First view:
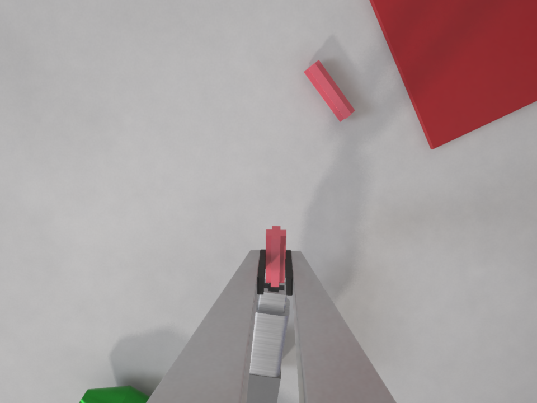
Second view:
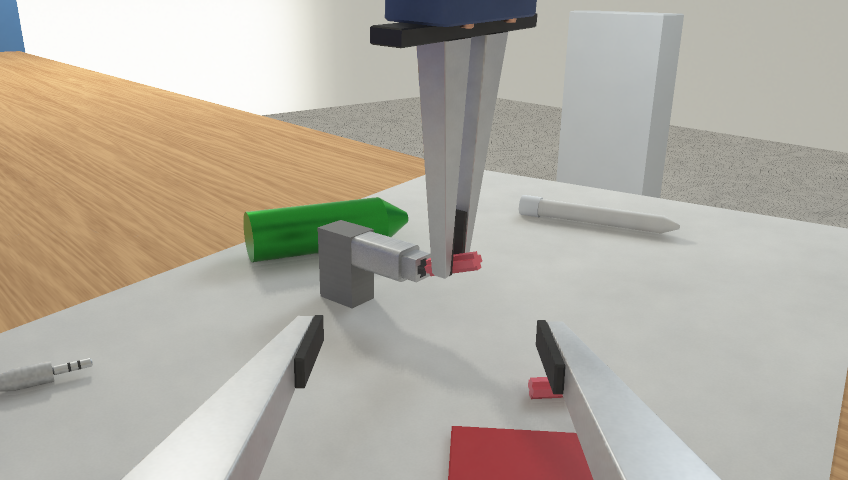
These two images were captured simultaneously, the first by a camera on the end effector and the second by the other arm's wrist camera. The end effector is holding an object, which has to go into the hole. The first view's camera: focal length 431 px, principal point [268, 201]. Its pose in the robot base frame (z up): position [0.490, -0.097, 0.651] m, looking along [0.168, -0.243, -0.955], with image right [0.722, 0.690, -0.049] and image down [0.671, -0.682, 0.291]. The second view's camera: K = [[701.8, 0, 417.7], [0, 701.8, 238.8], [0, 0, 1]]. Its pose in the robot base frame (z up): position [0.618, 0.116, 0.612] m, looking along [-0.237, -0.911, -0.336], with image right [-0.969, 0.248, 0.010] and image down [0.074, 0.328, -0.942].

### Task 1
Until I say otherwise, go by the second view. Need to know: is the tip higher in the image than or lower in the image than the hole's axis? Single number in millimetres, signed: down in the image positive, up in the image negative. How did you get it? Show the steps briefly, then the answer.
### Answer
Tip at [429, 267], hole at [423, 267]
Gap along the axis ≈ 3.7 mm
Pushed straight in, it lands at [423, 265]
Its miss has a component of 2.5 px up in the image
Scale that way ≈ 2.28 px/mm
Offset = 2.5 / 2.28 = 1.1 mm
Final answer: -1.1
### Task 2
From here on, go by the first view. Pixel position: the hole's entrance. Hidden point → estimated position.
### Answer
[273, 286]
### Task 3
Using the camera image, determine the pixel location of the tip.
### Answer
[275, 279]
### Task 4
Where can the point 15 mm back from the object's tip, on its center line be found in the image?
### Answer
[275, 252]
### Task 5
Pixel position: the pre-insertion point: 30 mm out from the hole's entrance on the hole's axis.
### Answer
[284, 216]
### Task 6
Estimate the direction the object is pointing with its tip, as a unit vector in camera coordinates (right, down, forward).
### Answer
[-0.01, 0.80, 0.60]
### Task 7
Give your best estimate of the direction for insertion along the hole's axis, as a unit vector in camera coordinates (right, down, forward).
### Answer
[-0.12, 0.95, 0.30]
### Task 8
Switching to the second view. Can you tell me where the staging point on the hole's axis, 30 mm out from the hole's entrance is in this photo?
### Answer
[479, 285]
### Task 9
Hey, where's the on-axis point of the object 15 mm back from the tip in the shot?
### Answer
[458, 263]
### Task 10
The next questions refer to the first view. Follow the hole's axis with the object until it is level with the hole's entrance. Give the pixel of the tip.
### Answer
[273, 288]
